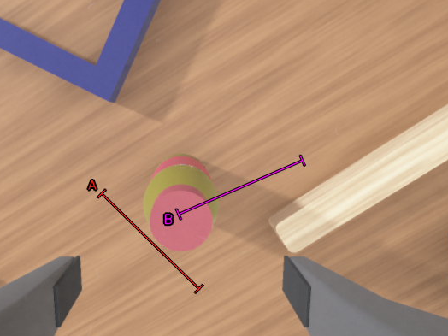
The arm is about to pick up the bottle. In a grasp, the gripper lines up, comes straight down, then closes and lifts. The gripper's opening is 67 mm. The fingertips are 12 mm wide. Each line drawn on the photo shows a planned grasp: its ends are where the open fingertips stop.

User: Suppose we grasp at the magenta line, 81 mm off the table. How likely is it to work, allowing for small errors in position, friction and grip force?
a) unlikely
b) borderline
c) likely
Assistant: a
